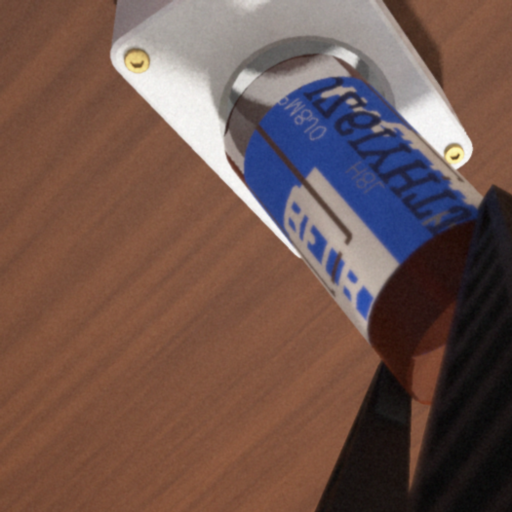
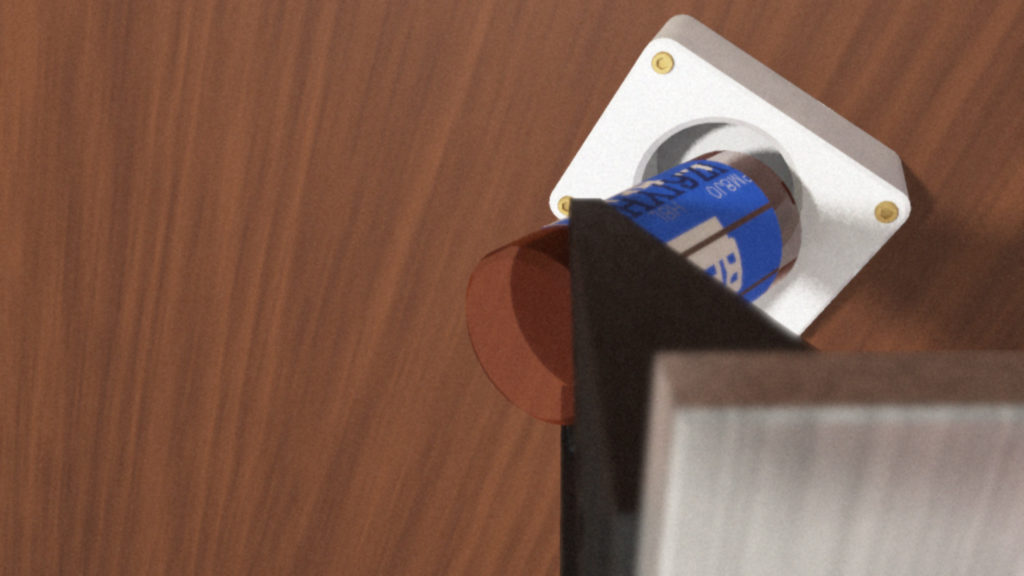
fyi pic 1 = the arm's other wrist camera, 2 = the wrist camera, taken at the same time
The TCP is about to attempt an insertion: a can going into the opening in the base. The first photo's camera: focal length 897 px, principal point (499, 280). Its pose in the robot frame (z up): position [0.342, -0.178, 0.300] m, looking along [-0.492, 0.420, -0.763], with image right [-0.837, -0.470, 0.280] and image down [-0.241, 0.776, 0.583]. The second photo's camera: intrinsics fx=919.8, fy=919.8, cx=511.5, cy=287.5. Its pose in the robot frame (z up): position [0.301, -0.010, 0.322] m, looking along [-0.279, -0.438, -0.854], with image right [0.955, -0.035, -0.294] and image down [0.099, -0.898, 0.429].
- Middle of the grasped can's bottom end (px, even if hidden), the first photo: (294, 119)
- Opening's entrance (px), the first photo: (309, 119)
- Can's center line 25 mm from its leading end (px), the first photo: (349, 181)
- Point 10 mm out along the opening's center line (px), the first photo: (314, 138)
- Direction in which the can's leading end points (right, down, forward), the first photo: [-0.60, -0.64, 0.48]
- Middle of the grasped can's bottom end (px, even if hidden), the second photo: (734, 221)
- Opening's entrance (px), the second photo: (714, 198)
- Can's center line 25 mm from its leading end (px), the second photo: (680, 253)
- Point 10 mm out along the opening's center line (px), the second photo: (710, 212)
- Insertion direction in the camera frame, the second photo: [0.29, -0.43, 0.85]
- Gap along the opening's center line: 8.6 mm
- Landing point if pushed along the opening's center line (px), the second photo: (737, 209)
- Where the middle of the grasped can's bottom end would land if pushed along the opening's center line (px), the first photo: (290, 103)
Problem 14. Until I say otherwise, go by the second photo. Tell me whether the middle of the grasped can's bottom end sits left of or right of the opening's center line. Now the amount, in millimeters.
6.3 mm right
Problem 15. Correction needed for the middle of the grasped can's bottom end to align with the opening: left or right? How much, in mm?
6.3 mm left
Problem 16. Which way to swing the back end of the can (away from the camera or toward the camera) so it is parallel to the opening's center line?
Toward
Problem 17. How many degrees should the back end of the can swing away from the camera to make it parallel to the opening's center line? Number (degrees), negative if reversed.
-4
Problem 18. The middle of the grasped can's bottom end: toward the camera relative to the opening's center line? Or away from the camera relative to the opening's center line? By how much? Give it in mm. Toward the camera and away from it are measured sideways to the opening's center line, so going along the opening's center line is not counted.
1.2 mm away
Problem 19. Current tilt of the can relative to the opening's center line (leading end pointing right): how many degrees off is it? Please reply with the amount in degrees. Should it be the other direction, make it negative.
24
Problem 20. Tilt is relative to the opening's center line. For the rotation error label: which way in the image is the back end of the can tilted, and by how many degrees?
Left, 24°
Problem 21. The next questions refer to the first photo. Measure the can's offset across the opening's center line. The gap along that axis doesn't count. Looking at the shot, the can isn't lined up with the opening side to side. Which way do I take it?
Right
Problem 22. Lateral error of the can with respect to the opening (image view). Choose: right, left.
Left
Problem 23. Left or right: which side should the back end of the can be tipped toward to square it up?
Left
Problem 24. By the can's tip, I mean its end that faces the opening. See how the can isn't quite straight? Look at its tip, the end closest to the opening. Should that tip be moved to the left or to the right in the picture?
Right
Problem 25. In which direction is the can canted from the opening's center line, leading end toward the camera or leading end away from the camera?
Toward
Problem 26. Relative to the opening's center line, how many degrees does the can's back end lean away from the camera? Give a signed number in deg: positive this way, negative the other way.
15
